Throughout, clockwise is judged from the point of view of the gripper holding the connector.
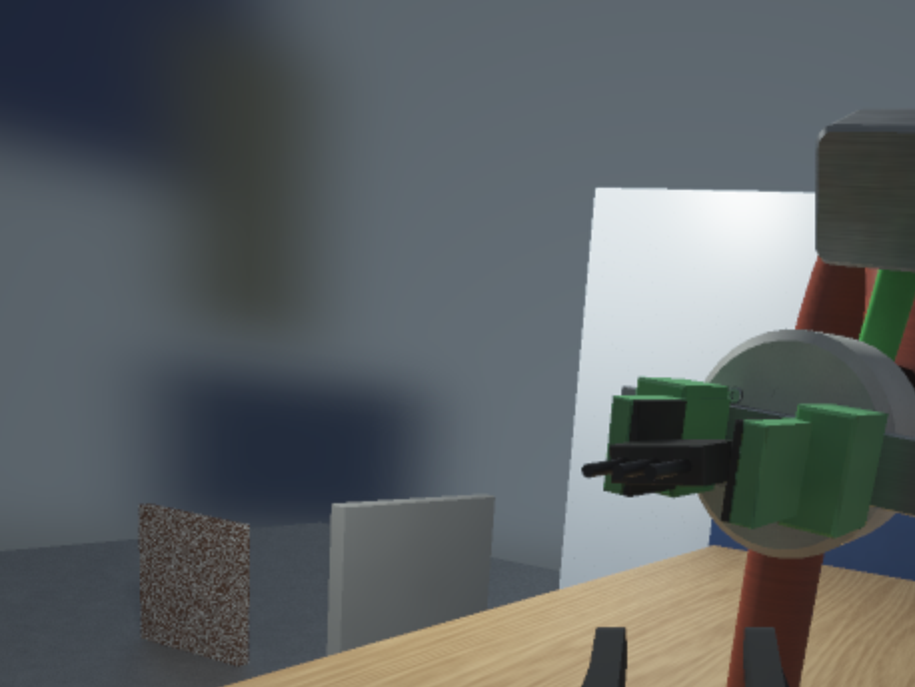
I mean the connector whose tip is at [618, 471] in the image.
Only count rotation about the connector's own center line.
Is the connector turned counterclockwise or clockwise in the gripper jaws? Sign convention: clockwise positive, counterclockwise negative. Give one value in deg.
9.8

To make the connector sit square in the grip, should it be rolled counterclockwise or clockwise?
Counterclockwise
